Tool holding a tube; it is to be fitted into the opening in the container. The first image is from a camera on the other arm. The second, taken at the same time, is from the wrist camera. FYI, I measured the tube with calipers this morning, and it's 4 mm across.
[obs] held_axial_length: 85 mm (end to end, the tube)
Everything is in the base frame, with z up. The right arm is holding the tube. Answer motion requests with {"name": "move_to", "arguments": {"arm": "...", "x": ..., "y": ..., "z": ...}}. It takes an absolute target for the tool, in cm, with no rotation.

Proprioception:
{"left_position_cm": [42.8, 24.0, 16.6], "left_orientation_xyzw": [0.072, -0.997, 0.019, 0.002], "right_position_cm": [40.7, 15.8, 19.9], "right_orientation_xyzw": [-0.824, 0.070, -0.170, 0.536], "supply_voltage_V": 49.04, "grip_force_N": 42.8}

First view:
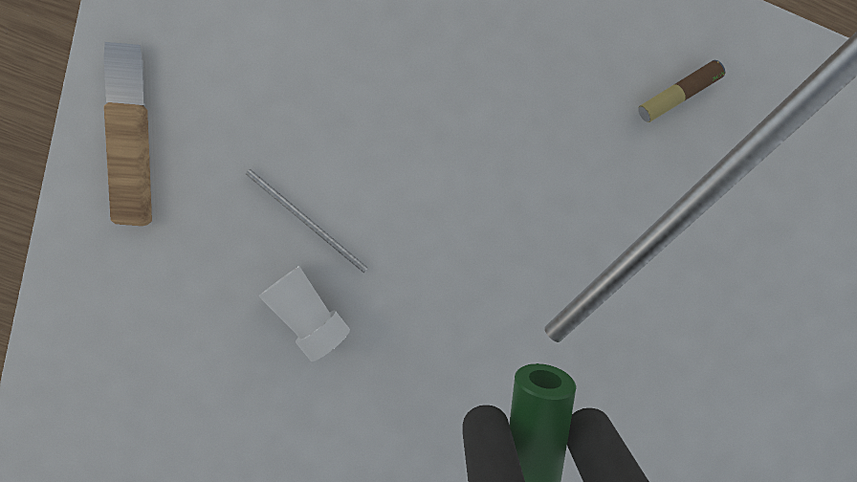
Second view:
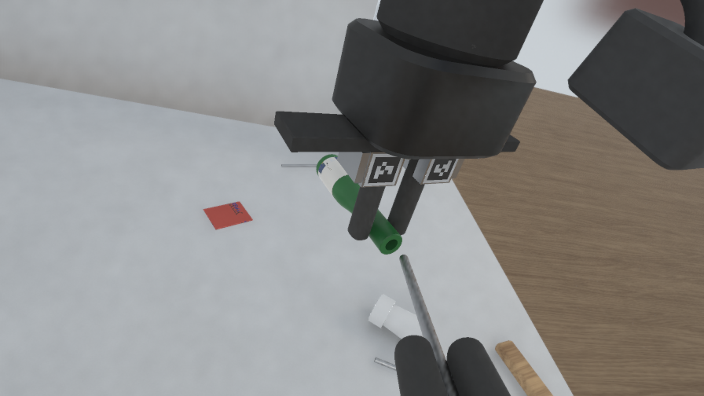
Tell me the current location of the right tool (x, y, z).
[40.7, 15.8, 19.9]
